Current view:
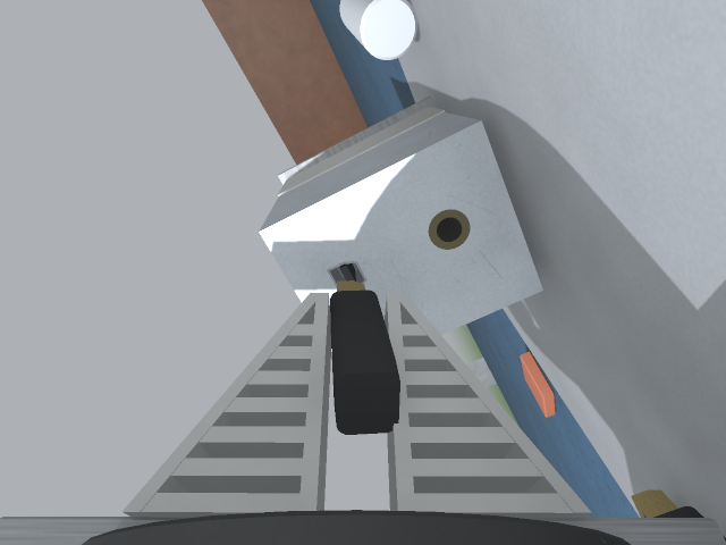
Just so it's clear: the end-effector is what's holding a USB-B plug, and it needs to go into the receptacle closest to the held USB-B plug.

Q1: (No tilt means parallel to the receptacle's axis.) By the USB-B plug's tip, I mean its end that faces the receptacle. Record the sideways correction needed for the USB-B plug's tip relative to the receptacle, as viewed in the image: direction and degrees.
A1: Right, 2°
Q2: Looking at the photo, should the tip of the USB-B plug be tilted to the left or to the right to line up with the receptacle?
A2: To the right.
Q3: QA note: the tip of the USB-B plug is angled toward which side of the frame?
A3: Left
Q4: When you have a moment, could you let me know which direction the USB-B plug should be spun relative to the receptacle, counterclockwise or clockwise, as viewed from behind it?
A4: Counterclockwise
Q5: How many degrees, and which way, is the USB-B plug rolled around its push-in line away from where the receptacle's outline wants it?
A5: 26° clockwise.
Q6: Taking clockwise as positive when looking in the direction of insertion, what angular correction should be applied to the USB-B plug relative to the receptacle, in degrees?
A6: -26°
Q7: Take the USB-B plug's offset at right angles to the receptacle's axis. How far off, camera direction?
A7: 1 mm too far from the camera.
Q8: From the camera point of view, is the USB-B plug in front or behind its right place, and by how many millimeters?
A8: Behind, 1 mm
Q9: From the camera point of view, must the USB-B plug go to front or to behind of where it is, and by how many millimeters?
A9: To front, 1 mm
